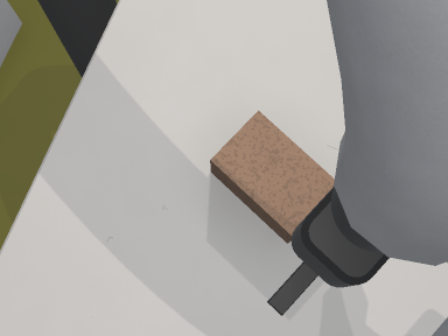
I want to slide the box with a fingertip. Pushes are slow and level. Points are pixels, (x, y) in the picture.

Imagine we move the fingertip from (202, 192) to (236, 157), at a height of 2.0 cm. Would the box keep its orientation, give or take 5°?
No
